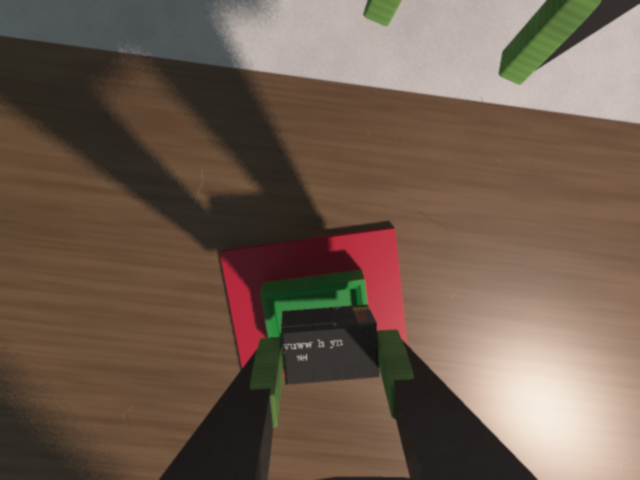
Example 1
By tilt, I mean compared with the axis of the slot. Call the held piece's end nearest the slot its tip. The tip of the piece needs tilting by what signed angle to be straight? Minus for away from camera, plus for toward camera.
+5.5°

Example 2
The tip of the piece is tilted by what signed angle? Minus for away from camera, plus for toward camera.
-5.5°

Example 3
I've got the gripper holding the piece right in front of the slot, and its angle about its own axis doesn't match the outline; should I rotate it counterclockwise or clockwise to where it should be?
Rotate it 4.3° counterclockwise.

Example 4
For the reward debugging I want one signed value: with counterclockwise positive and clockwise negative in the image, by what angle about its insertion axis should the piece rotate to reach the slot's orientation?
4.3°

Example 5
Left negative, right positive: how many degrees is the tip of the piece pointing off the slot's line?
-2.3°

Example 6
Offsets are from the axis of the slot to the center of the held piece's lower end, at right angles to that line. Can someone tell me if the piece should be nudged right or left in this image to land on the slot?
It should be nudged left.

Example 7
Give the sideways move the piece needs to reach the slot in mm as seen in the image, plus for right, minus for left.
-3 mm
